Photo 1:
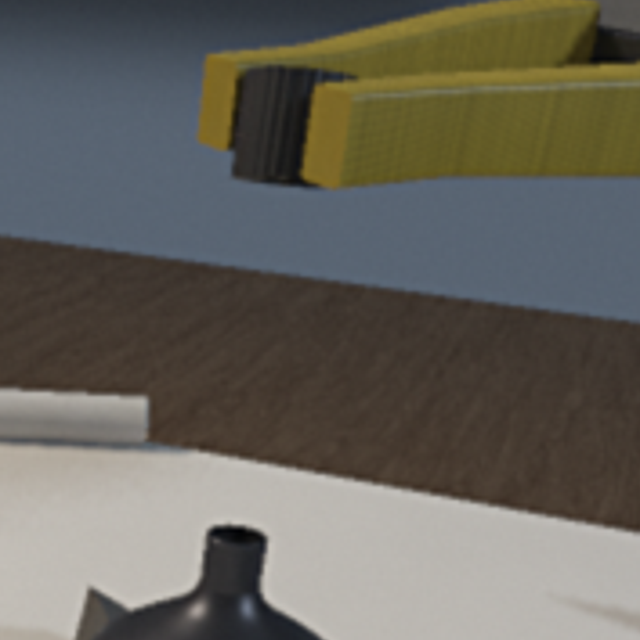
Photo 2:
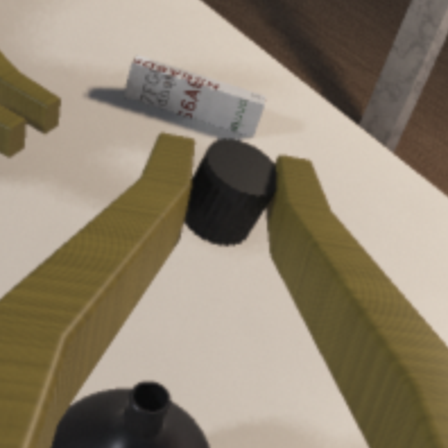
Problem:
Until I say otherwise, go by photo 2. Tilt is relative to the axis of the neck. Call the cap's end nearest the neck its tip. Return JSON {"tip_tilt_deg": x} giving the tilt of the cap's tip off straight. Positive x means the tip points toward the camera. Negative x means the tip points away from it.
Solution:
{"tip_tilt_deg": -7}
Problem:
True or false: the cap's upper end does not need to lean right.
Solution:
true
